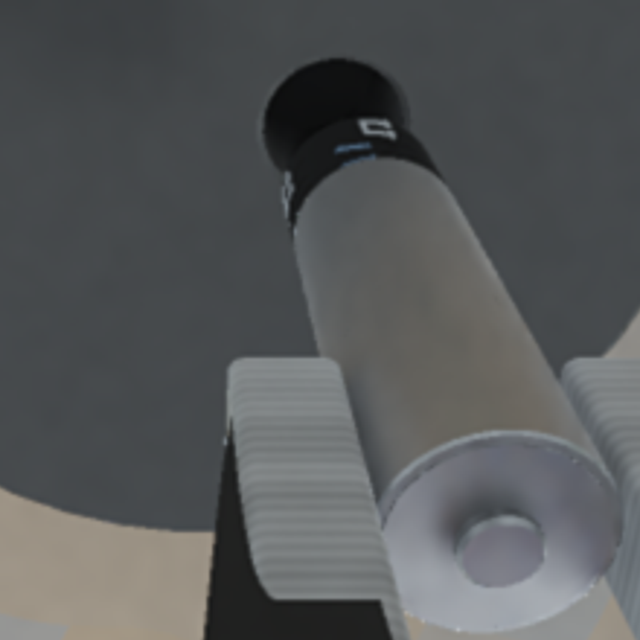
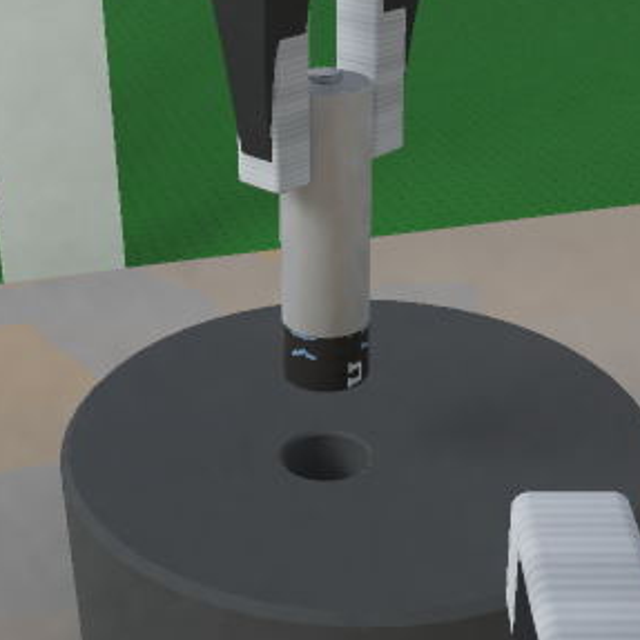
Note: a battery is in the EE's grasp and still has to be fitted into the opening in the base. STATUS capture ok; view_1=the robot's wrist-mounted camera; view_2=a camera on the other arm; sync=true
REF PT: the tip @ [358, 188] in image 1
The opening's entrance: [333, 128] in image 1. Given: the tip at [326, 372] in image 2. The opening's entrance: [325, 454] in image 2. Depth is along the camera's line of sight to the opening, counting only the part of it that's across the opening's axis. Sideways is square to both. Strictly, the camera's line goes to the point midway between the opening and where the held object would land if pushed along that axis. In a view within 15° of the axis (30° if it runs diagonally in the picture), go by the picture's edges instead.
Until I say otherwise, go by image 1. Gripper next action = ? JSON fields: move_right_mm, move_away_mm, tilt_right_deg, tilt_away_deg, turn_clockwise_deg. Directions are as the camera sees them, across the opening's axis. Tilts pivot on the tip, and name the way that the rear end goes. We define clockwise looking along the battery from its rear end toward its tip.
{"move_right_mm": -0.2, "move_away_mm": 0.1, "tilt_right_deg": 0, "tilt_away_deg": 0, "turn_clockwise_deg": 0}
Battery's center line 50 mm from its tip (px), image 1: [496, 540]
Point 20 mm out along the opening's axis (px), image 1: [362, 204]
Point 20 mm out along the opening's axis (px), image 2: [325, 354]
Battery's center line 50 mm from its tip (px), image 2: [325, 79]
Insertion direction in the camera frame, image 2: [-0.02, 0.87, 0.49]
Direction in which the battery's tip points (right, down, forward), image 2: [-0.01, 0.87, 0.49]
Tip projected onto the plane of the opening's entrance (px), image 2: [326, 455]
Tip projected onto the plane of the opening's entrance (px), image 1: [335, 127]
